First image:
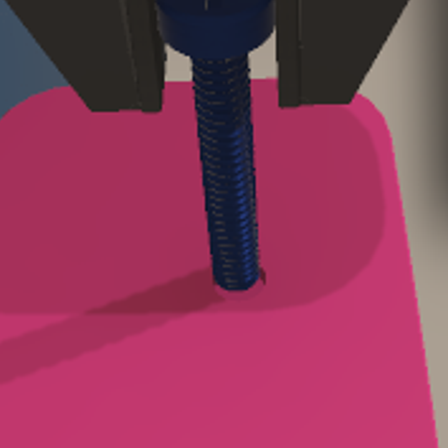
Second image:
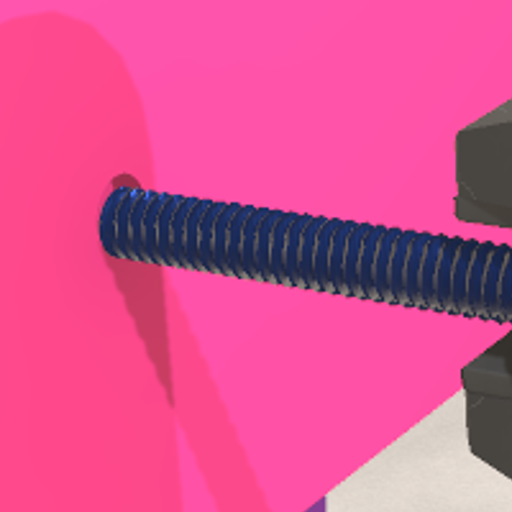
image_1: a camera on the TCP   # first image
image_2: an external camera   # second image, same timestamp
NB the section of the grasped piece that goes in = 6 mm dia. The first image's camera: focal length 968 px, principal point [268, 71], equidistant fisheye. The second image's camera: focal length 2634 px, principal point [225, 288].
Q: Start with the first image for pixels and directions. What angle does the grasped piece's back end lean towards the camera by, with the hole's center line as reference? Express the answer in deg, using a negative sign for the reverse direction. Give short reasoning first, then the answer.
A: If it were straight, the grasped piece would be seen about 38° from end-on
It's seen about 38° from end-on
Its back end leans 38 - 38 = 0°
Answer: 0
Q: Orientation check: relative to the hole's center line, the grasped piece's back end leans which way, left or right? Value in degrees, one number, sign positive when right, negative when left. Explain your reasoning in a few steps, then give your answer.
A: Tip at [236, 274]
30 mm back along its center line: [222, 93]
If it were straight, that would be at [222, 93]
The difference has a component of 0.0 px left
At about 9.75 px/mm, that's 0.0 / 9.75 = 0.0 mm
Its back end leans asin(0.0 / 30) = 0° that way
Answer: 0
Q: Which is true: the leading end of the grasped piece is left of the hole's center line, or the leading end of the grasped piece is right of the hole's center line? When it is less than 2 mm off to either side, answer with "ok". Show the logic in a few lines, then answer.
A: Tip at [236, 274], hole at [239, 279]
Gap along the axis ≈ 0.2 mm
Pushed straight in, it lands at [236, 275]
Its miss has a component of 2.4 px left
Scale that way ≈ 8.04 px/mm
Offset = 2.4 / 8.04 = 0.3 mm
Answer: ok
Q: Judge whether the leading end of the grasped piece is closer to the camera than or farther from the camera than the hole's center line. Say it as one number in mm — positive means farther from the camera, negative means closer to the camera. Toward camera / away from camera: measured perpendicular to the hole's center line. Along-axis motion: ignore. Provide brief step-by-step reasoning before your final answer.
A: The first image: tip at [236, 274], hole at [239, 279]
The second image: tip at [118, 221], hole at [120, 214]
Let g be the gap along the axis, d the offset away from the first image's camera, and s the offset to the right in the first image
s ≈ -0.3 mm
In the first image it looks 0.6 mm out along the axis: 0.61 g + 0.79 d = 0.6
In the second image it looks -0.1 mm out along the axis: 0.82 g - 0.5 d - 0.26 s = -0.1
Solving: g = 0.2 mm, d = 0.6 mm
Answer: +0.6
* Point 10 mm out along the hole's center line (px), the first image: [235, 227]
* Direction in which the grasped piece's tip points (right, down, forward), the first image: [0.02, 0.76, 0.65]
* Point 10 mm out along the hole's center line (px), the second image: [224, 231]
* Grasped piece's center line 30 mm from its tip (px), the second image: [447, 274]
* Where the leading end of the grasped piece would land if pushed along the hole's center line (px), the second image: [116, 221]
